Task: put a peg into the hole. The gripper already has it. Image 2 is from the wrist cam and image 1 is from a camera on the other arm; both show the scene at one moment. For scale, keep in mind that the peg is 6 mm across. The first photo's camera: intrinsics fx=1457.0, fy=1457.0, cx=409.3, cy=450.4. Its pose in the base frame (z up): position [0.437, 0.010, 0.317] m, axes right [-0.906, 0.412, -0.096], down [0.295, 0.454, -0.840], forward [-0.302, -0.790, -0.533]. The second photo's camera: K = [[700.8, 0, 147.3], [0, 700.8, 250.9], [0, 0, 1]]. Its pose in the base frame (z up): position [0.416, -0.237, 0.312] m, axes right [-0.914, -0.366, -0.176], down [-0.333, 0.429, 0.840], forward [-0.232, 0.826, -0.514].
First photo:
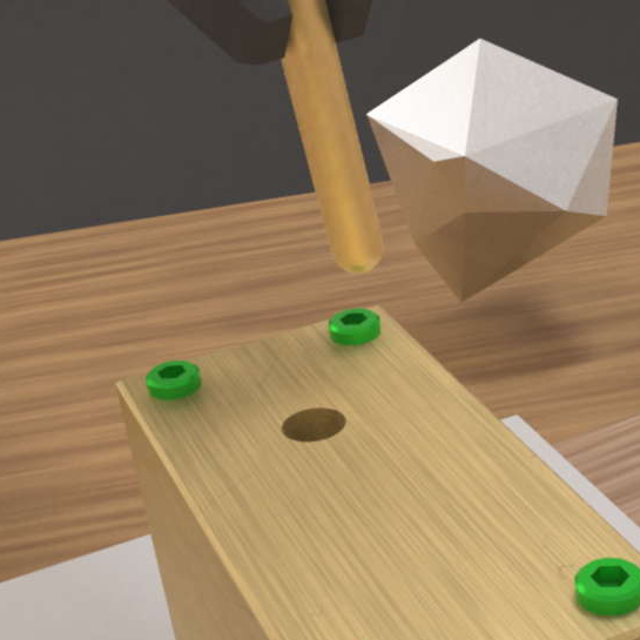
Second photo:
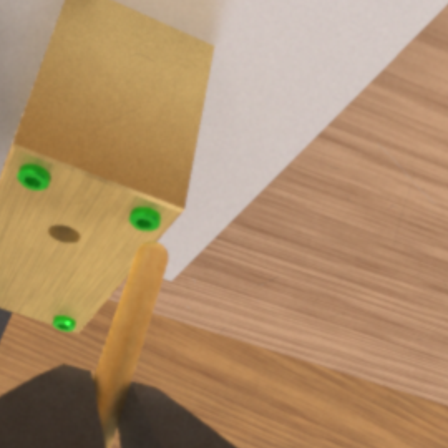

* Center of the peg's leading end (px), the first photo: [362, 269]
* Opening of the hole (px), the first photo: [313, 424]
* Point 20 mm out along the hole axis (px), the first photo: [286, 248]
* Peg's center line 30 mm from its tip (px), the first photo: [298, 12]
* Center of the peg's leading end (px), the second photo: [156, 244]
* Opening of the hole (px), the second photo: [64, 234]
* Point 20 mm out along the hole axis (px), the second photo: [39, 322]
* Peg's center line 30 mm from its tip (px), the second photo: [107, 394]
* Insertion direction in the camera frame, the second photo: [0.18, -0.84, 0.51]
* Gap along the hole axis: 6.5 mm
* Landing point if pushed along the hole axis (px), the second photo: [162, 215]
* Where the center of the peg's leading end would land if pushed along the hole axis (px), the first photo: [369, 320]

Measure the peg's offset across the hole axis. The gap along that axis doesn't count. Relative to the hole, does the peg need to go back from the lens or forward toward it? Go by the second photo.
Back from the lens, 15.1 mm.

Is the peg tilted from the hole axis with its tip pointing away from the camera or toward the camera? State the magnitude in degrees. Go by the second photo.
Away, 3°

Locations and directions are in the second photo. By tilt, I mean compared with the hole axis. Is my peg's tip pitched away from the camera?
Yes.

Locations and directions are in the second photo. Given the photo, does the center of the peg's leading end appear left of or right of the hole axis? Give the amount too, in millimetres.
Right, 17.5 mm

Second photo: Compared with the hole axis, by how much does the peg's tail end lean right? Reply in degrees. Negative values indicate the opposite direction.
-6

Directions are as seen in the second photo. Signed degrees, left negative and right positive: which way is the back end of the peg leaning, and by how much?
-6°

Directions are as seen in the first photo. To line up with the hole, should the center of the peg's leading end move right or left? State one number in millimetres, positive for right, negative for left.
-7.6

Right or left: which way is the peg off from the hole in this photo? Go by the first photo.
It's off to the right.

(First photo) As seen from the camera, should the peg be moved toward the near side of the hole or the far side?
near

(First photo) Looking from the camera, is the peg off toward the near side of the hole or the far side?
Far side
